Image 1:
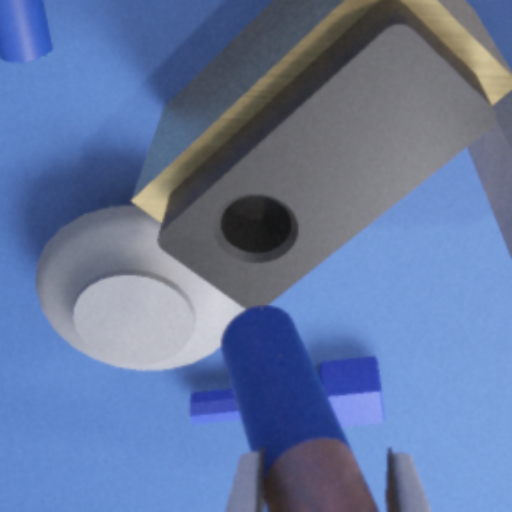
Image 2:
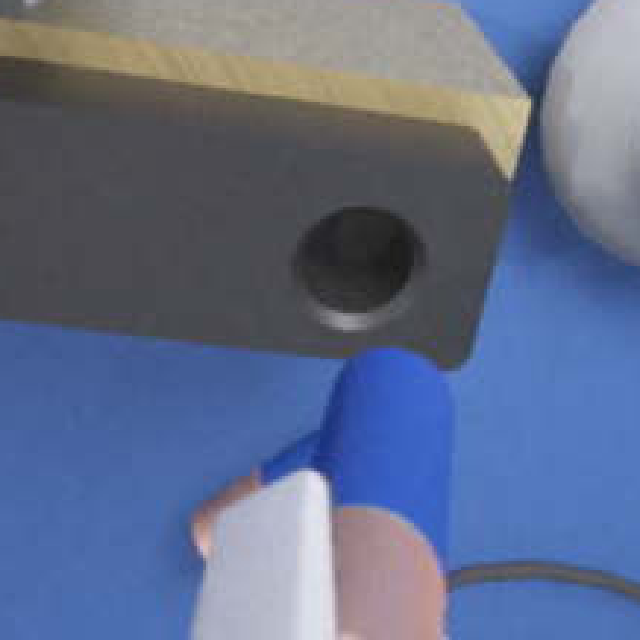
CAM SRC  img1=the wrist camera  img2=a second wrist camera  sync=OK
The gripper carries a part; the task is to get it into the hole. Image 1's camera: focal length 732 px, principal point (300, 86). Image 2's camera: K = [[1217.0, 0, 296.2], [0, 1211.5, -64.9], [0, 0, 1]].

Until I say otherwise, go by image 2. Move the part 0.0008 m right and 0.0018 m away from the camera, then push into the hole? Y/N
No. Tilt the part's tail end 12 degrees right and 14 degrees away from the camera, pivoting on its tip. Then make that move, and guide it straight in.
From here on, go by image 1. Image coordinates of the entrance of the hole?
(255, 229)
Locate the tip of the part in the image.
(257, 337)
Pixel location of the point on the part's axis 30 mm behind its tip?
(305, 463)
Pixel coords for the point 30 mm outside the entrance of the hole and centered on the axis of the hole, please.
(247, 328)
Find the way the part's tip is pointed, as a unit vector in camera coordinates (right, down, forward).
[-0.28, -0.32, 0.91]
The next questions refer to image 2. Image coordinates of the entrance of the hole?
(358, 269)
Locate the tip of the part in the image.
(391, 406)
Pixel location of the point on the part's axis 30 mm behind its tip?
(365, 565)
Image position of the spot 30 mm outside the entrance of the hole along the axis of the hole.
(398, 404)
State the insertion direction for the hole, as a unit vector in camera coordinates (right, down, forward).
[-0.10, -0.26, 0.96]
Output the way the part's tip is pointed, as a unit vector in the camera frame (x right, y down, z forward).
[0.16, -0.09, 0.98]
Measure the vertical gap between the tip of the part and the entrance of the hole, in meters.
0.0323 m
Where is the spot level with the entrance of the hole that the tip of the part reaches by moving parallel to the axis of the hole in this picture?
(350, 259)
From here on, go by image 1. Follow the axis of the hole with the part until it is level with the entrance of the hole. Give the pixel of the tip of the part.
(264, 228)
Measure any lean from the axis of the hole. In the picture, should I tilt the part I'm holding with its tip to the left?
No
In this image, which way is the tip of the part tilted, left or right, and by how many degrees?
Left, 16 degrees
